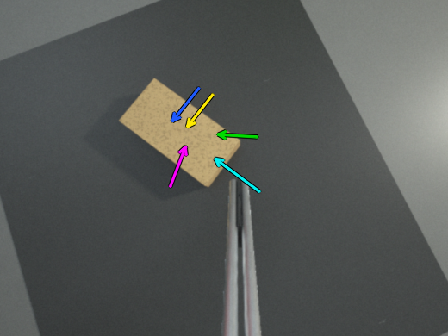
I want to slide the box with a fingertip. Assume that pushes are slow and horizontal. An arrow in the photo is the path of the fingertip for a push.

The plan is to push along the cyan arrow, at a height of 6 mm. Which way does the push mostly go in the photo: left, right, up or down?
left

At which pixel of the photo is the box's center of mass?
[182, 133]

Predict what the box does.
It slides along with almost no turn.
